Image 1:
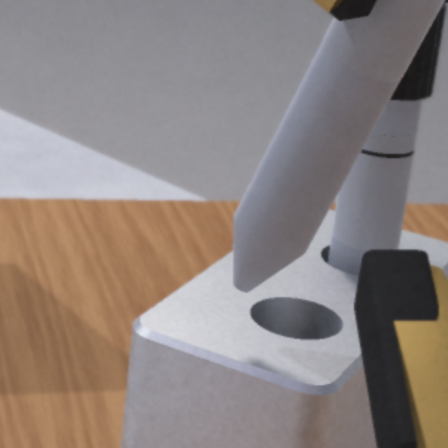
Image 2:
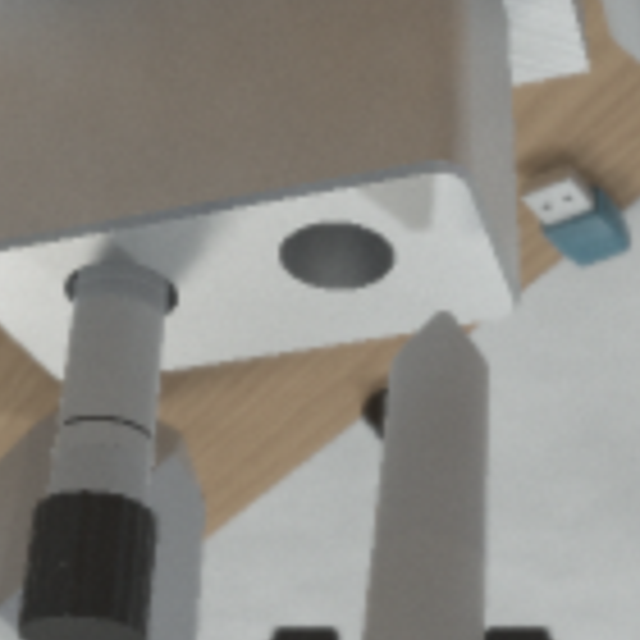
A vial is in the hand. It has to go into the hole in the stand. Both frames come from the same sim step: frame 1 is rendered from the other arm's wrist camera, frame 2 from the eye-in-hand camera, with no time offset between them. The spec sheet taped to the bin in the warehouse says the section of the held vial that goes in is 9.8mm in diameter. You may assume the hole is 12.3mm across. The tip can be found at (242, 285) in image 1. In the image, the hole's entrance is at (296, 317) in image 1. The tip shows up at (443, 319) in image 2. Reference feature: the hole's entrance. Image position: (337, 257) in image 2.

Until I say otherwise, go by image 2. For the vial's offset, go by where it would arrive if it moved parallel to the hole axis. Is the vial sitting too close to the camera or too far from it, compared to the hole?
Too far

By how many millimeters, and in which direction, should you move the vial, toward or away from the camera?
0.7 mm toward the camera

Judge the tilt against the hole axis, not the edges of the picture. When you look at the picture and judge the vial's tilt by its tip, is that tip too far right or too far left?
The tip is too far right.

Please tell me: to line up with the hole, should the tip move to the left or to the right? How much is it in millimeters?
left, 11.0 mm

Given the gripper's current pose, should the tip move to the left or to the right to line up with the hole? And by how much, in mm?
left, 11.0 mm

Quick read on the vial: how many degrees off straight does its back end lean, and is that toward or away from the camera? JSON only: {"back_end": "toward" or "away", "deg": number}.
{"back_end": "toward", "deg": 20}

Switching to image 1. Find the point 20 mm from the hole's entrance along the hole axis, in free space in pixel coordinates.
(316, 175)

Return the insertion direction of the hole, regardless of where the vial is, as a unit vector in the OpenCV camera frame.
[-0.09, 0.95, 0.29]

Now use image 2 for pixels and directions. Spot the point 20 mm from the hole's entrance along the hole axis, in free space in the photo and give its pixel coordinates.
(332, 426)

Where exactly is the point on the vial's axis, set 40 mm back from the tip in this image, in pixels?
(424, 621)

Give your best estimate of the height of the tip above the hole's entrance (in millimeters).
7.1 mm

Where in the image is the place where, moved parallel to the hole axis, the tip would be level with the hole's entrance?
(442, 262)

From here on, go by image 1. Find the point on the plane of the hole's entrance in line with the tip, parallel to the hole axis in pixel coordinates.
(235, 336)

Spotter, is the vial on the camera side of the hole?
Yes

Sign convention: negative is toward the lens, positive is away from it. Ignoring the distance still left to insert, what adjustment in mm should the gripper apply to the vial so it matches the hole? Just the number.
8.2

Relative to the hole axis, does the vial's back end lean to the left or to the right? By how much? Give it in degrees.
right, 18 degrees

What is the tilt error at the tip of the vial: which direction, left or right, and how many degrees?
Left, 18°
